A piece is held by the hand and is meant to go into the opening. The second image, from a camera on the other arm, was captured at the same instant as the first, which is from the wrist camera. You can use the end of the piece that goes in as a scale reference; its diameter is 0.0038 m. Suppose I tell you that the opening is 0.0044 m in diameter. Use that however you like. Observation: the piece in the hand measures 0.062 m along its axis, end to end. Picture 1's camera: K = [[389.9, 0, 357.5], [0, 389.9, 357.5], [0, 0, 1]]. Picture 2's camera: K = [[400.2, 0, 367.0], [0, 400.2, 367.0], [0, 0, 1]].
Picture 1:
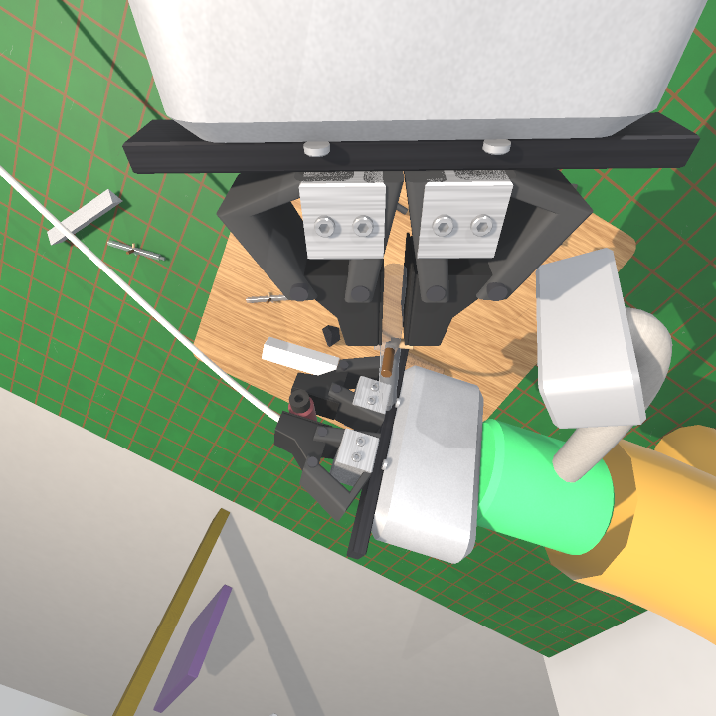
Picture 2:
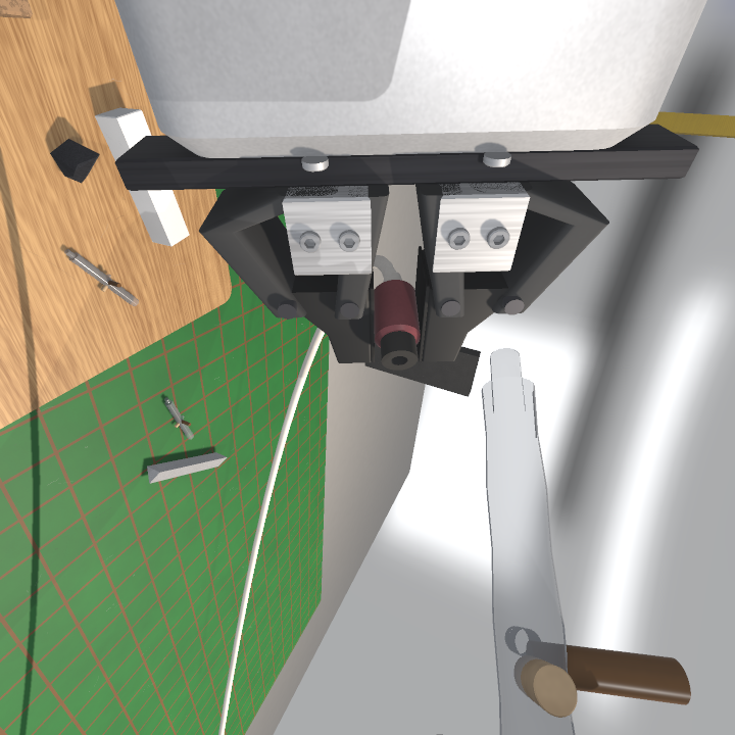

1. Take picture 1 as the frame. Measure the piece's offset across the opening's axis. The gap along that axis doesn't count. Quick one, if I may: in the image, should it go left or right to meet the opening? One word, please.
left
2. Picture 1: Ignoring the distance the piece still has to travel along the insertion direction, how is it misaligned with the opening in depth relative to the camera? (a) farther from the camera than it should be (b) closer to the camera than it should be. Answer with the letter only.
b
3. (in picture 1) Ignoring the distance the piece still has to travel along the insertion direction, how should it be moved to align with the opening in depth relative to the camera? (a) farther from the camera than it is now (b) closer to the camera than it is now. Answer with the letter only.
a
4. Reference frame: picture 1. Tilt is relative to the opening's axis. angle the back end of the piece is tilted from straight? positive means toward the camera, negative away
-7°
